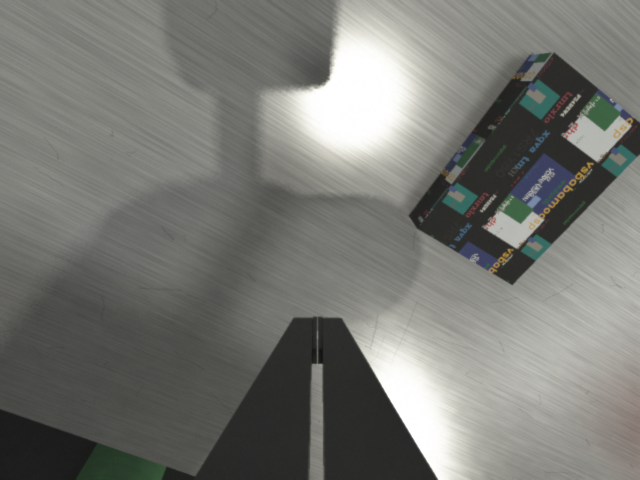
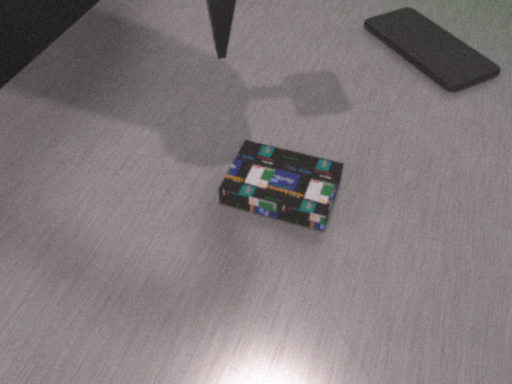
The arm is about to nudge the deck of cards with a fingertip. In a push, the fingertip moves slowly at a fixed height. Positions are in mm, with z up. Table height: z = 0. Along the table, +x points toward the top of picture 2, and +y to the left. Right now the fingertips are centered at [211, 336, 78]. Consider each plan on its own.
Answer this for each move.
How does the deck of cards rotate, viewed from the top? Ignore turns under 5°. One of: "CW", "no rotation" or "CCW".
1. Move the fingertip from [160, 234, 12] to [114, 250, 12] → CW
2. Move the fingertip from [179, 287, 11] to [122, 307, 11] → CCW
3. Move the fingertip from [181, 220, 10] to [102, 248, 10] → CW
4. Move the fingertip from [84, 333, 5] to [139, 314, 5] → CW
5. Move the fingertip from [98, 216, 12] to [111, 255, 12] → no rotation
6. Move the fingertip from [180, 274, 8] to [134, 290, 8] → CCW
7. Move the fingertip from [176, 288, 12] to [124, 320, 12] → CCW
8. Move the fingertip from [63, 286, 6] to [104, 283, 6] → no rotation
